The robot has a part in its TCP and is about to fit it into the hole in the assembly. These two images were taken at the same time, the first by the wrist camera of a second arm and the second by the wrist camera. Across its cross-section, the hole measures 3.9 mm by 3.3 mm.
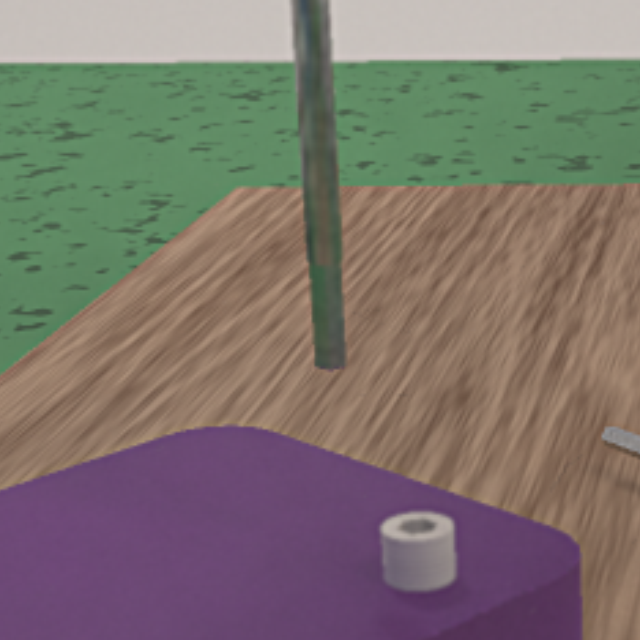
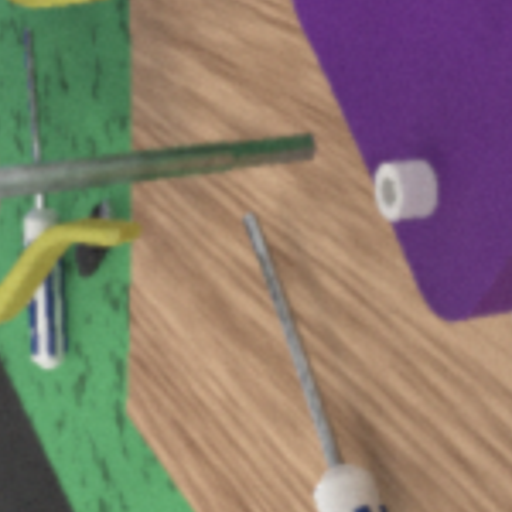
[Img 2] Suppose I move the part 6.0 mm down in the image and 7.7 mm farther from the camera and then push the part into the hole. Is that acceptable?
Not yet. Swing the part's rear end 3 degrees closer to the camera, pivoting on its tip. Twist it 17 degrees clockwise, as seen from its rear end. Then make that move, and slide it straight in.
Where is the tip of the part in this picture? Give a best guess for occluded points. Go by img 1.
(331, 365)
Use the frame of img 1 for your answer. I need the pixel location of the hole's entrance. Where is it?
(417, 526)
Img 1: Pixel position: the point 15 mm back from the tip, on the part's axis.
(321, 205)
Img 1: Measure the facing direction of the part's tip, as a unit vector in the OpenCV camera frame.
[0.04, 0.90, 0.43]
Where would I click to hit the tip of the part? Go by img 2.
(310, 145)
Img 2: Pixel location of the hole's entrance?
(388, 192)
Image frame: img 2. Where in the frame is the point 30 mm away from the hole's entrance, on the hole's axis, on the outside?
(154, 219)
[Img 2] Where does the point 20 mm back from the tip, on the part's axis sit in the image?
(138, 166)
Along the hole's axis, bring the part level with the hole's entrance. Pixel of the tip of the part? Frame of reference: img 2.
(415, 135)
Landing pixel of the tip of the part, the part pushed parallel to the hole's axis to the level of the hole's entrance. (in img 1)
(341, 502)
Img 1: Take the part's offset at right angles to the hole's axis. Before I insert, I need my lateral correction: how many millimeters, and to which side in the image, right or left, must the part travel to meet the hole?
6.8 mm, right
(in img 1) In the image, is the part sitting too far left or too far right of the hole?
Left
